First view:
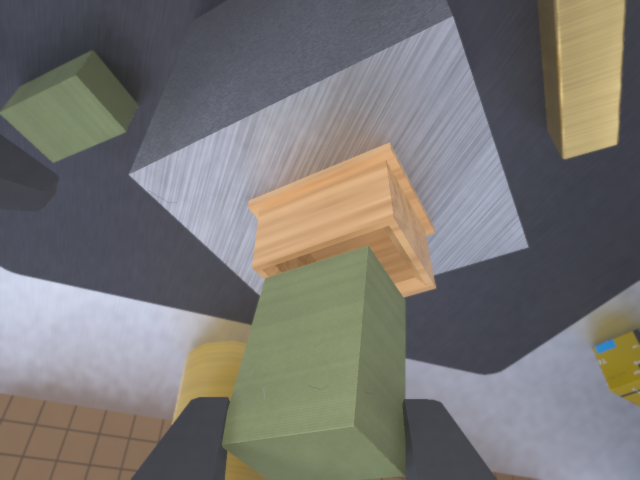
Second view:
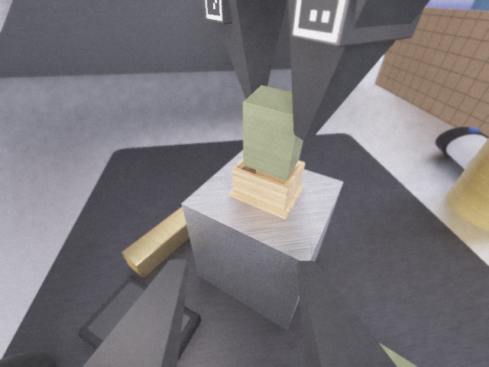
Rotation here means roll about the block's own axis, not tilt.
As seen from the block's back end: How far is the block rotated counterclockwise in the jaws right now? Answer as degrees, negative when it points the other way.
31

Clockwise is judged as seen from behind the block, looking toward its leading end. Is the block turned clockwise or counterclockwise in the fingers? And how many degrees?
Counterclockwise, 31°

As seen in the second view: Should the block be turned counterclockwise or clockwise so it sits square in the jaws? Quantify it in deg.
Clockwise, 31°

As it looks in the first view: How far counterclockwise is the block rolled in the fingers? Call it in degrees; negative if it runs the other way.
31
